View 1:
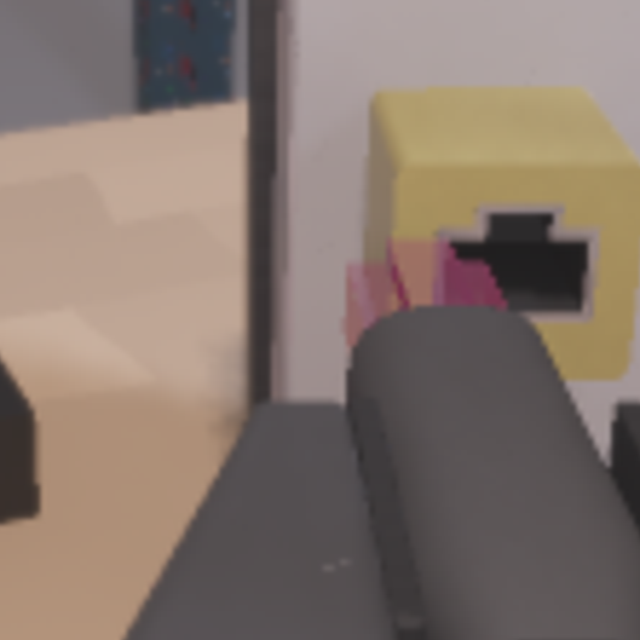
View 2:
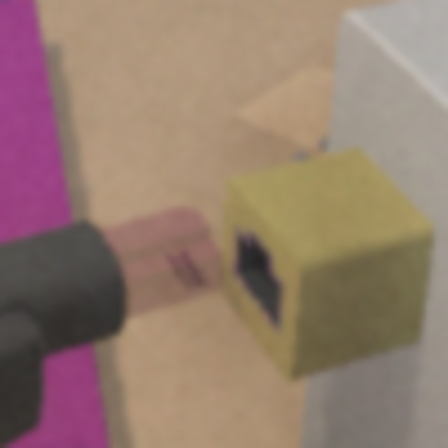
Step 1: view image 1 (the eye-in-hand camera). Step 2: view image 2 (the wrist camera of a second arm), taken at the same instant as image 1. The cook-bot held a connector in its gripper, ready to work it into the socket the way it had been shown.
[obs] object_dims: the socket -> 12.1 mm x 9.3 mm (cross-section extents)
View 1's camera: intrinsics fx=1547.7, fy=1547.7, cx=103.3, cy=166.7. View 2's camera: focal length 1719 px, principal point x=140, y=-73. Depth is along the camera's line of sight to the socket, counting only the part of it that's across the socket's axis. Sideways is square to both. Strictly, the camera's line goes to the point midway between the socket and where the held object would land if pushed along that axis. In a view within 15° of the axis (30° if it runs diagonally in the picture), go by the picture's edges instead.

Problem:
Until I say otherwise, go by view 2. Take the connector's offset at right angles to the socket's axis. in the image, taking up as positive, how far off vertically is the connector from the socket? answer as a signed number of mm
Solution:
+6 mm
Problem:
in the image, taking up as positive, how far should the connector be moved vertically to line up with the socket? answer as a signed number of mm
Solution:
-6 mm
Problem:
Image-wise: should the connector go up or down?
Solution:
Down
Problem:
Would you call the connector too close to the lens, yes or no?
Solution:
No
